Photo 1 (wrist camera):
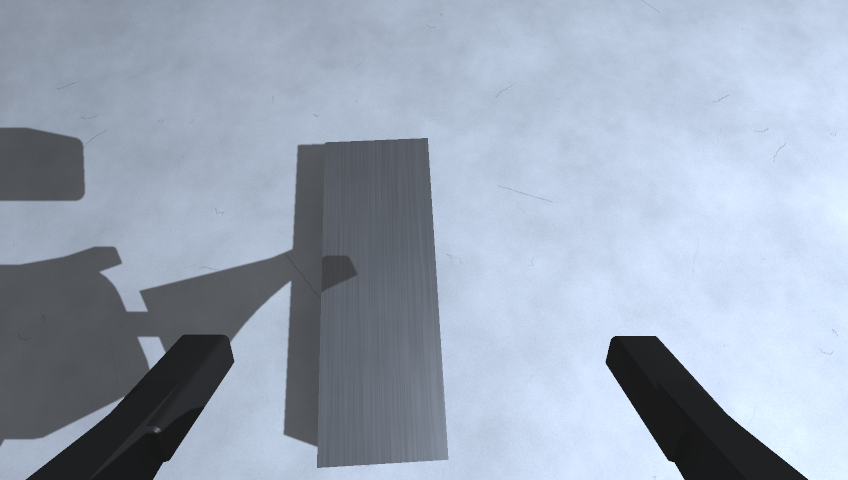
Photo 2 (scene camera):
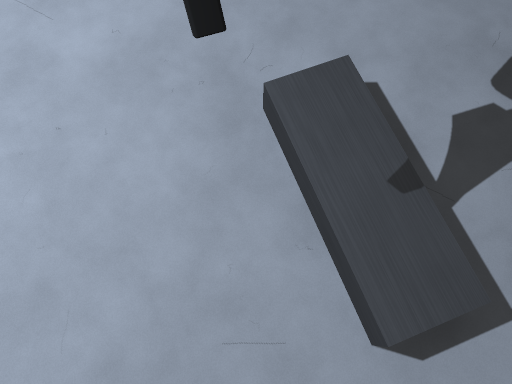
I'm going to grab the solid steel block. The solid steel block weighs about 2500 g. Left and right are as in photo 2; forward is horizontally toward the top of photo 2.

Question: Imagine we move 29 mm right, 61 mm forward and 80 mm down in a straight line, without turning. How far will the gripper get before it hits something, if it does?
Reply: All the way
